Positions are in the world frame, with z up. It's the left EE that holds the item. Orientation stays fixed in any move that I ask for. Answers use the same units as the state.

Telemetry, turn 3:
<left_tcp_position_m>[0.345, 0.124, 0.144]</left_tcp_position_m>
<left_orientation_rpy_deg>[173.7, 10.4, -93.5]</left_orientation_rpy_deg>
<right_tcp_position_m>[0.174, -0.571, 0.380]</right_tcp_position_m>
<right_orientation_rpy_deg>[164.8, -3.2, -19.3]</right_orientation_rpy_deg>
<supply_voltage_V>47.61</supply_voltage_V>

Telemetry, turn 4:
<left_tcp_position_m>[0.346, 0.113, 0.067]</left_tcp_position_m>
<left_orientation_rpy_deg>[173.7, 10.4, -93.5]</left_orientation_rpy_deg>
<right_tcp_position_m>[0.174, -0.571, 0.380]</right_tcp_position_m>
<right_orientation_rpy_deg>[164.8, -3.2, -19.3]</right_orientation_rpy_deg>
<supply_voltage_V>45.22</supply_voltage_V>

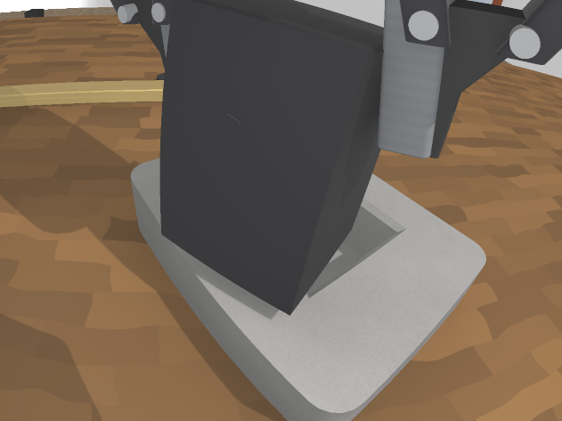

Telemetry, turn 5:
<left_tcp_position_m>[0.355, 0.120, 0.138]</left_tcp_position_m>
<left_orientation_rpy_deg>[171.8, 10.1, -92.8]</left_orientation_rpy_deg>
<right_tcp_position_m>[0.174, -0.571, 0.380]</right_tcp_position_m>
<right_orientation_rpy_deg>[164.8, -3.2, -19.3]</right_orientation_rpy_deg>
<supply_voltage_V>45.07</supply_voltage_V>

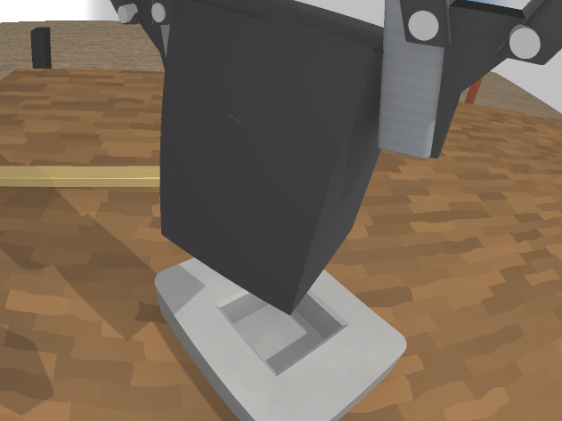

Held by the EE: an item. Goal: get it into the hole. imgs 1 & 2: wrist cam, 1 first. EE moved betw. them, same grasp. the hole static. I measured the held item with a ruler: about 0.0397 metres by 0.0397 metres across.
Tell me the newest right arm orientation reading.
[164.8, -3.2, -19.3]
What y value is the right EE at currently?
-0.571 m
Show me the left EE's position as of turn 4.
[0.346, 0.113, 0.067]
